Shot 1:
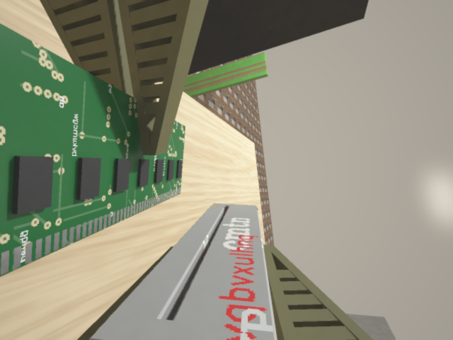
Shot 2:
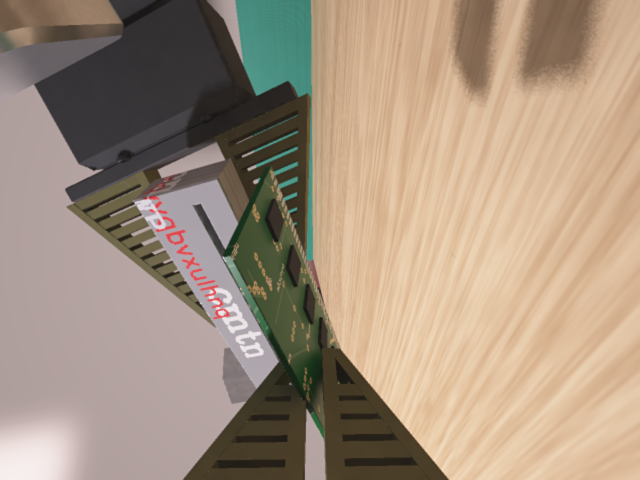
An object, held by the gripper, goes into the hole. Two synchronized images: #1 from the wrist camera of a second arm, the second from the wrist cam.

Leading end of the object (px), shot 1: [136, 213]
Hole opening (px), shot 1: [213, 230]
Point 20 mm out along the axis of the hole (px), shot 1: [215, 178]
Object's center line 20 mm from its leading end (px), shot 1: [140, 157]
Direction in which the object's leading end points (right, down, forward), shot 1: [-0.08, 1.00, 0.04]
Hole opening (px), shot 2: [258, 317]
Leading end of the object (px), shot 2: [320, 301]
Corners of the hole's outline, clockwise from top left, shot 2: [197, 212], [203, 210], [298, 387], [294, 388]
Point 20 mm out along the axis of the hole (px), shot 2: [248, 362]
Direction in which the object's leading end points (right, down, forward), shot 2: [0.04, -0.56, 0.83]
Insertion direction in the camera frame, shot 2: [0.00, -0.55, 0.84]
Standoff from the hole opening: 6.8 mm
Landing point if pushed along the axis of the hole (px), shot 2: [320, 287]
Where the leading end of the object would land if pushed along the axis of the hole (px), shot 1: [136, 231]
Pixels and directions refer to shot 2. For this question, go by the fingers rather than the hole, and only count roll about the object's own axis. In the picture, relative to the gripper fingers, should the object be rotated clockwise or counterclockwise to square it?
It should be rotated clockwise.
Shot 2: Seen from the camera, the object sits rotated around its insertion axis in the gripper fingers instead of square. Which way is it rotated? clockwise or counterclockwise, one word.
counterclockwise
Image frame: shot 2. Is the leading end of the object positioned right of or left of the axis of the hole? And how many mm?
Right, 21.6 mm
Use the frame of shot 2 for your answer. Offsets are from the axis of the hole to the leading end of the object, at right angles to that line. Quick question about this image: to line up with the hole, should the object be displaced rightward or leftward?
It should be displaced leftward.
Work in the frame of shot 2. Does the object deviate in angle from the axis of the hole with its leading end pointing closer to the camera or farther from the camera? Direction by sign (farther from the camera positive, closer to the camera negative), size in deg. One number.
-1
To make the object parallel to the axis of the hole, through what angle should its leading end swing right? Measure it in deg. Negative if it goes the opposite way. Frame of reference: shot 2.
-3
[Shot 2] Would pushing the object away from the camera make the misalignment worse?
No
